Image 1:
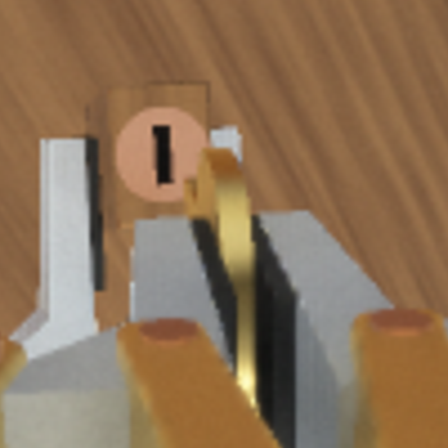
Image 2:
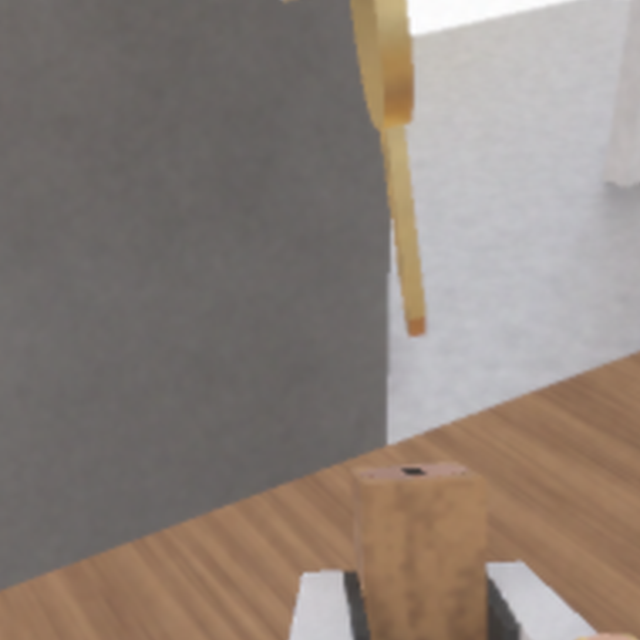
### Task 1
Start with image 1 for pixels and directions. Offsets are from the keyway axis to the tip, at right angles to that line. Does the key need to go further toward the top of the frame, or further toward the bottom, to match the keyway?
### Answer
Further toward the top

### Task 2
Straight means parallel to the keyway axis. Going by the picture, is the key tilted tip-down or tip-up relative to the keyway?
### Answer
tip-up

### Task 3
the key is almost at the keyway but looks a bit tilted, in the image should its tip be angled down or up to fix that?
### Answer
its tip should be angled down.

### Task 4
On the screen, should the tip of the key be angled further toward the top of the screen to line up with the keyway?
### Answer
No

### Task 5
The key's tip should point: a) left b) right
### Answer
a

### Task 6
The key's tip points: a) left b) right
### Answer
b

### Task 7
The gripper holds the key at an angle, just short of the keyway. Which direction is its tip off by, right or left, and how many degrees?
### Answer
Right, 6 degrees
